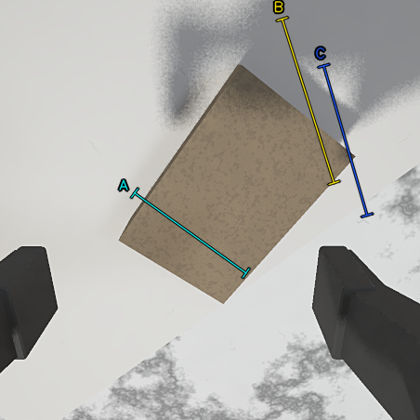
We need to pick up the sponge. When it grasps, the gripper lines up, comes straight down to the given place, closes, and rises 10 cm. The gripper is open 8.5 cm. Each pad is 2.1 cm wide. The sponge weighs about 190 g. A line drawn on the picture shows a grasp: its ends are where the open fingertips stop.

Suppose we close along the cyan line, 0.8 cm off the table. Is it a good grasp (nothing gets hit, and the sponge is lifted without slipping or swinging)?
Yes.
